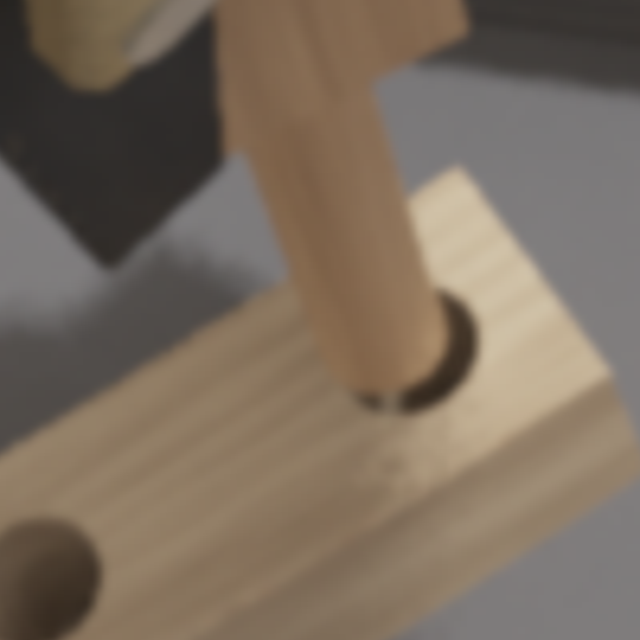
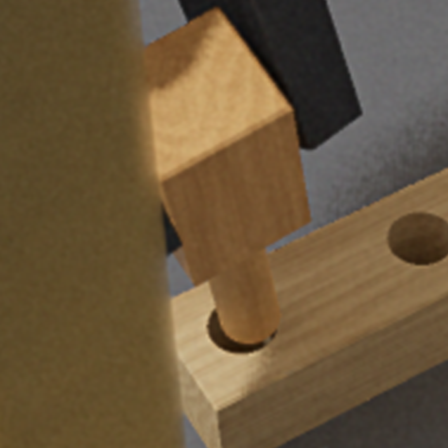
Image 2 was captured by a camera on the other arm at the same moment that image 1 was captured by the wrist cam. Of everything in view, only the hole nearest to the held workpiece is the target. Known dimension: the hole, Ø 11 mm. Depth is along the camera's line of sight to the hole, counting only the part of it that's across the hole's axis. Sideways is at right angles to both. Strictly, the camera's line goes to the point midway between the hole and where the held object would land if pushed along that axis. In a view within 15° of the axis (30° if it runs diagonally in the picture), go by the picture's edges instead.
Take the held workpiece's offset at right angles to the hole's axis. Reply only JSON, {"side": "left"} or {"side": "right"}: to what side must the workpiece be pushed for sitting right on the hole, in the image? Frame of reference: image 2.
{"side": "left"}
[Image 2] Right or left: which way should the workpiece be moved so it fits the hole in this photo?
left
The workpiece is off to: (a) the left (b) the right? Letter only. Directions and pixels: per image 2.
b
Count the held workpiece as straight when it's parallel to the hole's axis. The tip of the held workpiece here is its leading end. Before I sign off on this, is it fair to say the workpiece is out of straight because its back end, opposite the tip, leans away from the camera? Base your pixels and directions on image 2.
No
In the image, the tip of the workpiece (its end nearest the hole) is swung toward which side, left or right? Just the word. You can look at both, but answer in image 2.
right
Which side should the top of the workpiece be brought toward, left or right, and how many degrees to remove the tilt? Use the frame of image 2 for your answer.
Right, 4.4°
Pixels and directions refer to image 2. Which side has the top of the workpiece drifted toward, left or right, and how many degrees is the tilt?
Left, 4.4°
